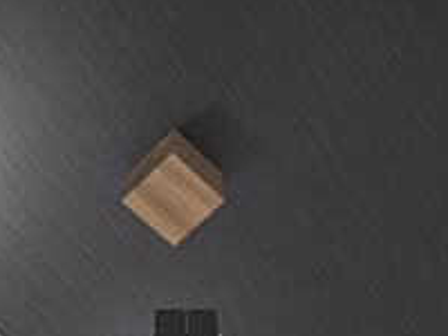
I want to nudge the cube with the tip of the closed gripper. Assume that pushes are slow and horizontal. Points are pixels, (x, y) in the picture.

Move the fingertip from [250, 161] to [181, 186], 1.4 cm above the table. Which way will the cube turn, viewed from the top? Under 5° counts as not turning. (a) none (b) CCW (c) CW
c
